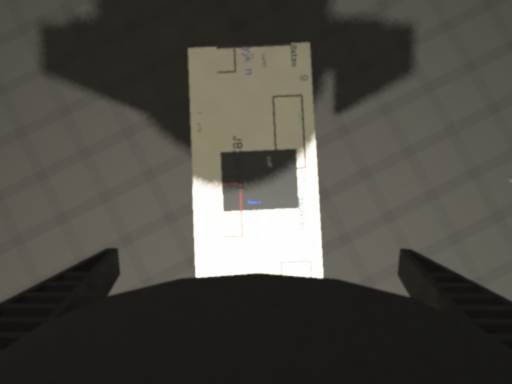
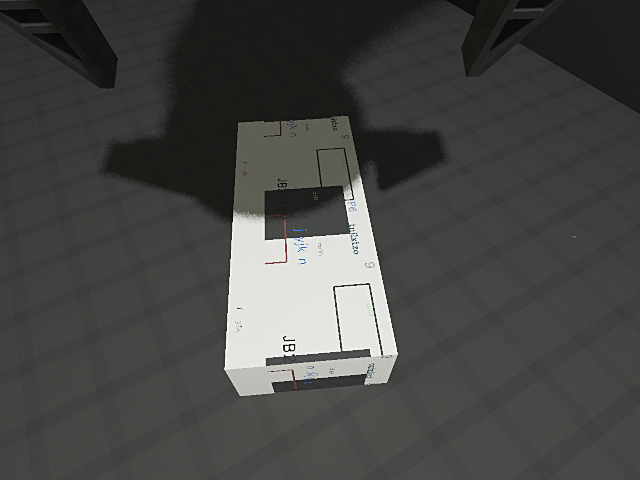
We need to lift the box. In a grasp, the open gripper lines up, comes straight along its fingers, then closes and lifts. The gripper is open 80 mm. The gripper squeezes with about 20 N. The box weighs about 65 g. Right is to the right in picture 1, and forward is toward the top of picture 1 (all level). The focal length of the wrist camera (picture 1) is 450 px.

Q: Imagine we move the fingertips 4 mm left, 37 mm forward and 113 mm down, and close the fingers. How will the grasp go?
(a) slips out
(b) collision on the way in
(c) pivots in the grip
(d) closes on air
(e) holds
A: e

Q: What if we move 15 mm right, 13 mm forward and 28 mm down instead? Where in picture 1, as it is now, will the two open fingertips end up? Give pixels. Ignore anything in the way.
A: [187, 217] and [416, 218]

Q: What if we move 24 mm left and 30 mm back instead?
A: [33, 367] and [317, 368]

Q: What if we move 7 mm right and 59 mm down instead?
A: [180, 249] and [371, 249]

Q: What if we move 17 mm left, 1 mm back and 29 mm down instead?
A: [95, 256] and [323, 257]

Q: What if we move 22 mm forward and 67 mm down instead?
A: [167, 197] and [349, 197]

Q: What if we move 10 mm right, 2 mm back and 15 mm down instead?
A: [164, 262] and [414, 263]
